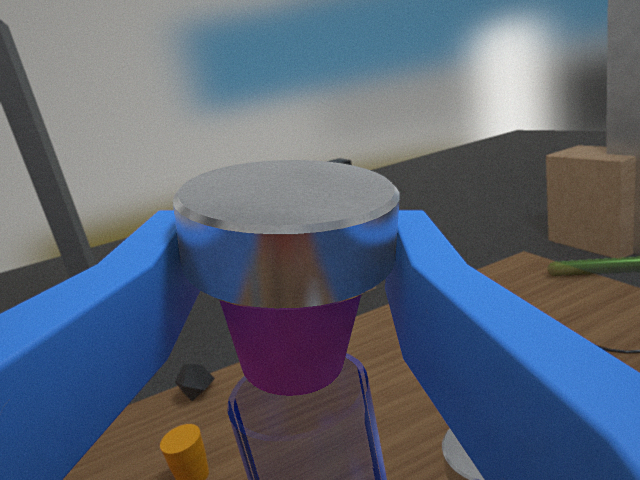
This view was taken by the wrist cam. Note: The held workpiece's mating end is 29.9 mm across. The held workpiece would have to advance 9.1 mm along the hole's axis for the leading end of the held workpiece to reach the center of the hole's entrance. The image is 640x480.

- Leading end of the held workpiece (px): [292, 359]
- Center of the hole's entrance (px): [297, 388]
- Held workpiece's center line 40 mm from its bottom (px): [287, 187]
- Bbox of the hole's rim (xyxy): [234, 351, 361, 435]
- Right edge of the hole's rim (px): [359, 370]
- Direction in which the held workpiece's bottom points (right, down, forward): [0.00, 0.92, 0.40]
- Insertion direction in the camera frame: [0.19, 0.93, 0.32]
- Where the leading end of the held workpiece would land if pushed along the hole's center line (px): [300, 393]
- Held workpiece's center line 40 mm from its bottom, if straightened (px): [251, 186]
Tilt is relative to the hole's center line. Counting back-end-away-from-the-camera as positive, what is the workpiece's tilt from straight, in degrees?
-7 degrees
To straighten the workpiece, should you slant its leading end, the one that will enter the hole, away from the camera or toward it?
toward
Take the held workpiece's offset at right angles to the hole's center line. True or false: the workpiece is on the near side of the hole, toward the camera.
True
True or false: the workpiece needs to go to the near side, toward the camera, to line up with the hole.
False
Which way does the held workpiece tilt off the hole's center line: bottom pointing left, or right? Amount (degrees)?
Left, 10°
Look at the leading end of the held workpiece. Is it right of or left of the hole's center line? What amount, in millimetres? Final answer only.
Right, 0.5 mm
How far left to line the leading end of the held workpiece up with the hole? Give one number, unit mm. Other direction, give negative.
0.5
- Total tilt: 12°
